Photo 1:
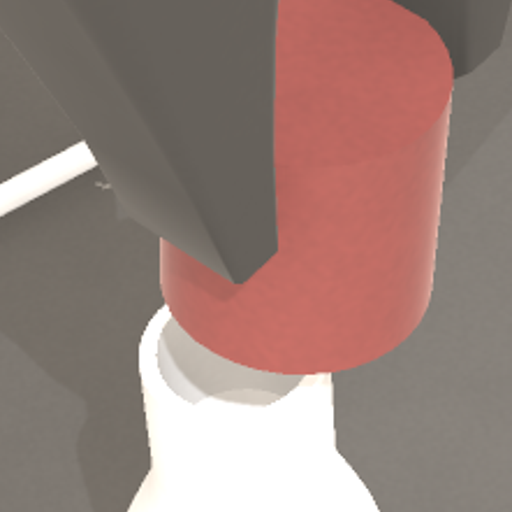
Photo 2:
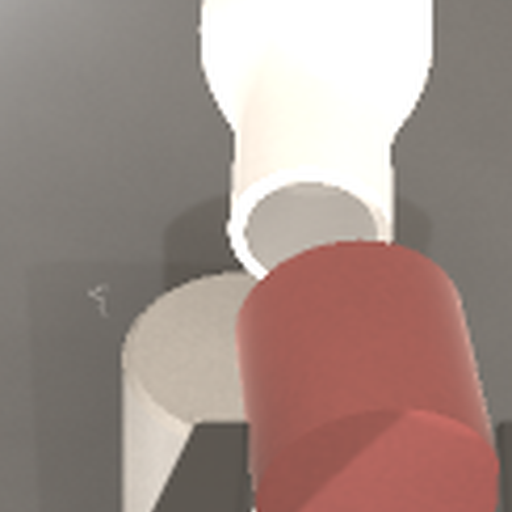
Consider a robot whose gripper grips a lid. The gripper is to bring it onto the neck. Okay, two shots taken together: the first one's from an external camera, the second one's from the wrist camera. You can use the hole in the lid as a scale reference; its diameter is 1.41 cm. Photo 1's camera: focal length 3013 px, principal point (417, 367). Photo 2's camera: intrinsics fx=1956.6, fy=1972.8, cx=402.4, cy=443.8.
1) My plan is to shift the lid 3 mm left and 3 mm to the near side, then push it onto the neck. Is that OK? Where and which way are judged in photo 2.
No. Swing the lid's back end 7 degrees left, pivoting on its leading end. Then make that move, and guide it straight on.
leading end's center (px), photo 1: (296, 279)
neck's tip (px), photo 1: (234, 350)
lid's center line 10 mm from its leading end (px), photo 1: (302, 169)
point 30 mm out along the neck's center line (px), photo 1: (206, 46)
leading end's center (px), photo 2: (348, 326)
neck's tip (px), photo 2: (310, 234)
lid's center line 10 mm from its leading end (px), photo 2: (364, 415)
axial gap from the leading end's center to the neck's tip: 7 mm
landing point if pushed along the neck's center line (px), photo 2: (349, 266)
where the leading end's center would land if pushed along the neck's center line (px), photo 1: (300, 346)
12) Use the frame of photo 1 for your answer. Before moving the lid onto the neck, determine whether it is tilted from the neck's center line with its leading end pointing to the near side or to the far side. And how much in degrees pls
near side, 5 degrees
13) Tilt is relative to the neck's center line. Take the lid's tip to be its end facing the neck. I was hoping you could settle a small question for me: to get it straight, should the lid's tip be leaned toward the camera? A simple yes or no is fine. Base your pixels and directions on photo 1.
No
